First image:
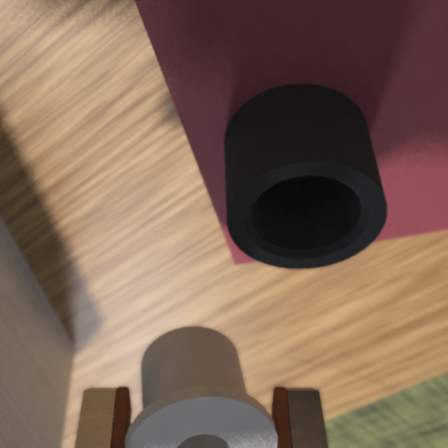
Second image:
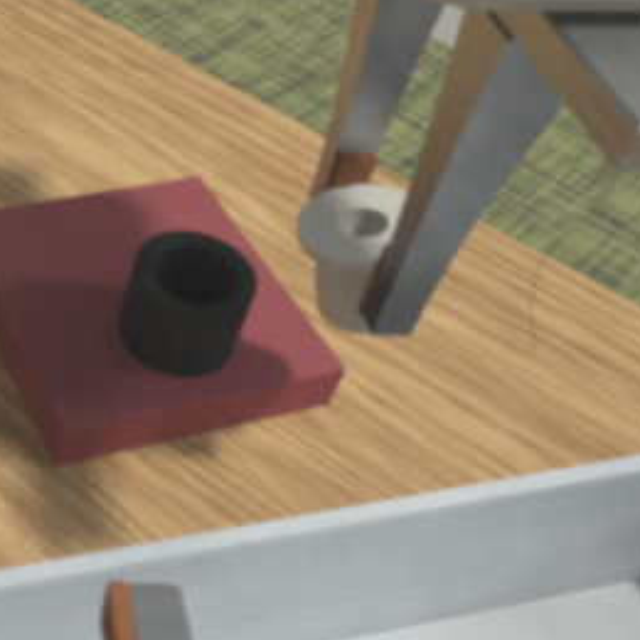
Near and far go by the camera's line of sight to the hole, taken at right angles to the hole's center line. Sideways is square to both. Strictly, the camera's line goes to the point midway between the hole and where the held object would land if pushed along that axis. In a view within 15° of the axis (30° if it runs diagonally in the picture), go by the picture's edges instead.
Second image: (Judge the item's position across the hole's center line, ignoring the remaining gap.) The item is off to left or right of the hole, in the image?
Right

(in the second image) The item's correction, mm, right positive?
-28 mm

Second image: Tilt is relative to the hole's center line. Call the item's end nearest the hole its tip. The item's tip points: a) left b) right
b

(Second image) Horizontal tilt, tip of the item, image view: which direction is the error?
Right

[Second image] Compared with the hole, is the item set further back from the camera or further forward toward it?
Further forward
